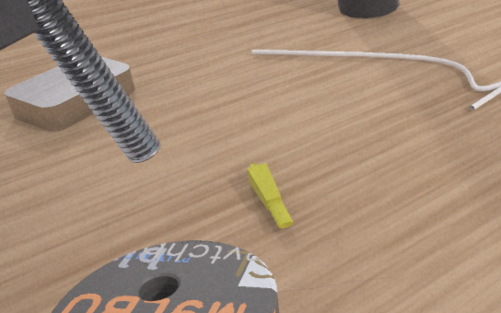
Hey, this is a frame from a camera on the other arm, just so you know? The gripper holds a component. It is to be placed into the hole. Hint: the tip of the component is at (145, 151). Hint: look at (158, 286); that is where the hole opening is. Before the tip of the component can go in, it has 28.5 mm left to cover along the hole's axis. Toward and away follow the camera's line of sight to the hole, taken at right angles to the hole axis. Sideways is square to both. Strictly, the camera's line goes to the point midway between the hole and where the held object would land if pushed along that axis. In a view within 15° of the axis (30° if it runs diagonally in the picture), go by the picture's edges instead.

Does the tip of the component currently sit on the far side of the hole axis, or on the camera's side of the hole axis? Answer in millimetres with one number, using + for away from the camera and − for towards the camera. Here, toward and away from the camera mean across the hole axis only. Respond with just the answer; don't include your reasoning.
2
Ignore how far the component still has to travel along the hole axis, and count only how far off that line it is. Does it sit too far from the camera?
Yes.
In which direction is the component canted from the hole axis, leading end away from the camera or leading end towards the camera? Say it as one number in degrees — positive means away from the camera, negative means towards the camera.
9.7
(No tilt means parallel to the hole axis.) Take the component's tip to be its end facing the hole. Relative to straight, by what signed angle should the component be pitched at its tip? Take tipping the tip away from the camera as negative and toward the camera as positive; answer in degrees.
+9.7°
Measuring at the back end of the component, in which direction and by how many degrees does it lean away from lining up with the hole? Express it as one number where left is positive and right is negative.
+18.5°
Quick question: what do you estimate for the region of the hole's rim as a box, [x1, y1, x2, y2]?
[138, 274, 178, 299]
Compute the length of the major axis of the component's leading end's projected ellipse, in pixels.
36
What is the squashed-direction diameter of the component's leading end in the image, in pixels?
19
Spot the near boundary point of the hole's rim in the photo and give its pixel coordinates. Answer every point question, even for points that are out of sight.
(160, 298)
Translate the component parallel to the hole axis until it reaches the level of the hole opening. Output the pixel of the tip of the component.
(170, 277)
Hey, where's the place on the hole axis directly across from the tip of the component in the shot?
(131, 158)
